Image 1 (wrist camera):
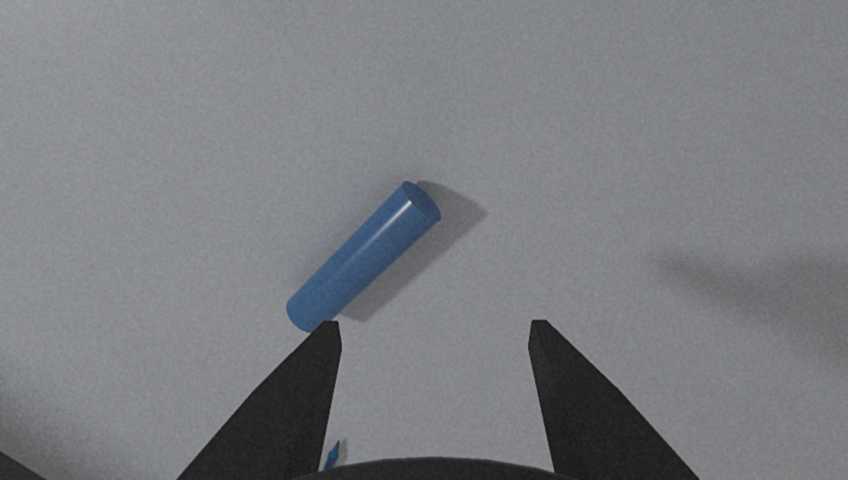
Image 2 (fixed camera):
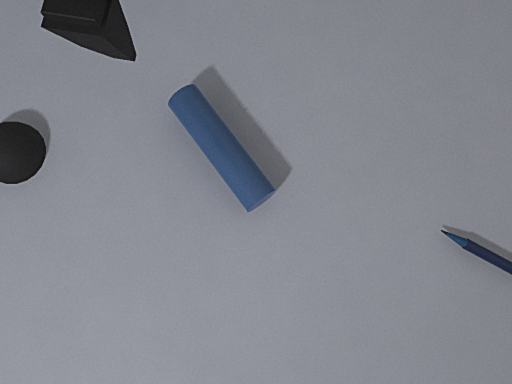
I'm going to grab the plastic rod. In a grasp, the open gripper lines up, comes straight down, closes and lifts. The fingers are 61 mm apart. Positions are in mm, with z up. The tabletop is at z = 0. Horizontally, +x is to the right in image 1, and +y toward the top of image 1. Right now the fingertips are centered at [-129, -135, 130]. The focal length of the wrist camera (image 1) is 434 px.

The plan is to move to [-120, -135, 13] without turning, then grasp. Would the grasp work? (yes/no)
no
